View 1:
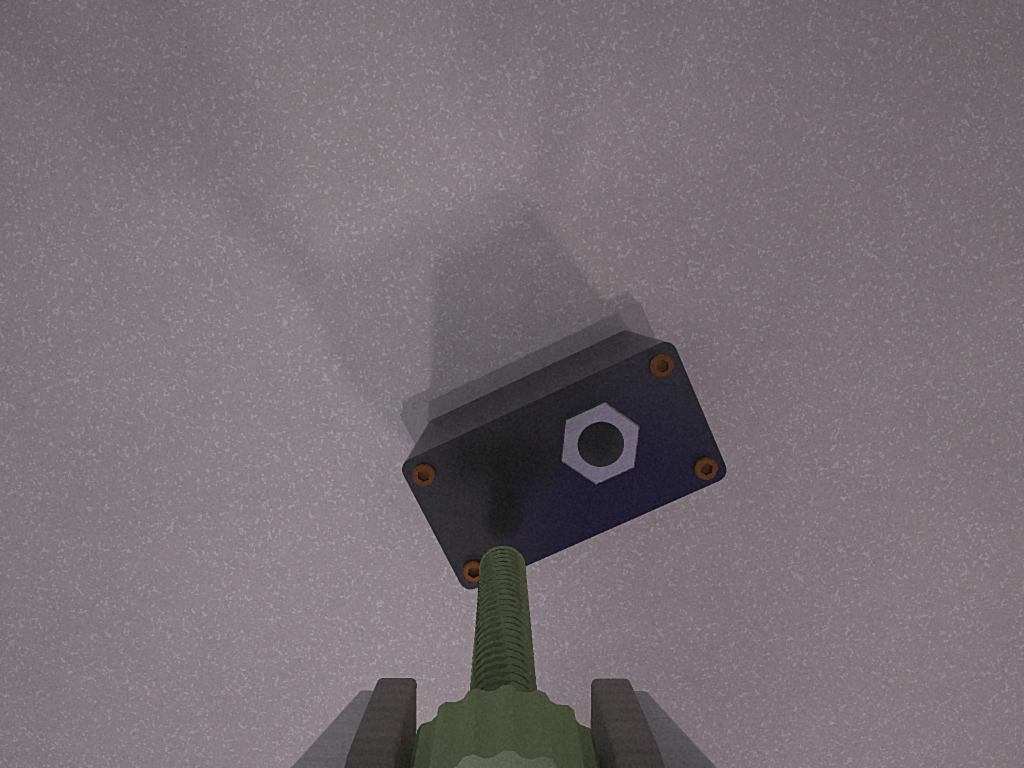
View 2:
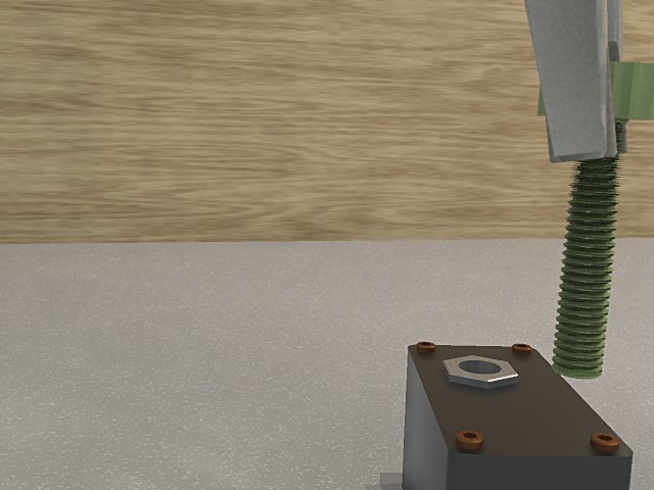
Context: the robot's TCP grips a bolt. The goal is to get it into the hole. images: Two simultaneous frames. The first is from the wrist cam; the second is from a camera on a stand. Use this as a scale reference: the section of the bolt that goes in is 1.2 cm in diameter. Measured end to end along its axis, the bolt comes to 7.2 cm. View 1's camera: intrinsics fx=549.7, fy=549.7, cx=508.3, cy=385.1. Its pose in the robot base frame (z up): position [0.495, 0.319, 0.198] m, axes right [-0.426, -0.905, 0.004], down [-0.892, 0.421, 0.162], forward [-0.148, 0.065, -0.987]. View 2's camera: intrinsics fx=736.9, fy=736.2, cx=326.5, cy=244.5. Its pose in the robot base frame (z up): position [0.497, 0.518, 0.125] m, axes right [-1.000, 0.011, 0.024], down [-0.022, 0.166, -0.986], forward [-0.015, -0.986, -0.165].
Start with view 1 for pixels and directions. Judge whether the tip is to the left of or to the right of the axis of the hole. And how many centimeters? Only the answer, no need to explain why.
Left, 3.19 cm
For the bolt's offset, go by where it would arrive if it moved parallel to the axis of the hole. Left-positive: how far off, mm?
31.9 mm
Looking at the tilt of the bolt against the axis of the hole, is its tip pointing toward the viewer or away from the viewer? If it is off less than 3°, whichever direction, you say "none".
none
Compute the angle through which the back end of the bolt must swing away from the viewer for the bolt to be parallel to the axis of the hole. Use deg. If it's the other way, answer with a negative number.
-1
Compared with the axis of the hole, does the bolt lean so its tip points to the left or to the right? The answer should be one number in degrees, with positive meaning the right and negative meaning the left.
0
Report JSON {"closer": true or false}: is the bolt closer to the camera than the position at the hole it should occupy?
{"closer": false}
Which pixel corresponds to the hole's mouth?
(600, 444)
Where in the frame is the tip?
(502, 566)
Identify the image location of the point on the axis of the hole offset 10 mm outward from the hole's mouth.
(607, 455)
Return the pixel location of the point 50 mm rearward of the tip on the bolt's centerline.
(503, 717)
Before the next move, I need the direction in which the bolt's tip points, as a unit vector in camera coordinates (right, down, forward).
[-0.01, -0.18, 0.98]
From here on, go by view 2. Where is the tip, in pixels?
(576, 371)
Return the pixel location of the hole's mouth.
(479, 367)
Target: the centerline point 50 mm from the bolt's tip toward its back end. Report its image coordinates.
(597, 163)
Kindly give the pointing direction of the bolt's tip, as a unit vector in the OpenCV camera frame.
[-0.04, 0.99, 0.16]
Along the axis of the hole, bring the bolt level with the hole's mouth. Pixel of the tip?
(572, 416)
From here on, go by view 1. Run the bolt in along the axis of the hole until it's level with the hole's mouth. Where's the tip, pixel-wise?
(503, 545)
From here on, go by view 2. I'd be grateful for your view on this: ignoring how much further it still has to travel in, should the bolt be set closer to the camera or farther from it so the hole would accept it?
farther
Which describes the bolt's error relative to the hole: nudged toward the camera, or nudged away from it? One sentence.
It's nudged toward the camera.
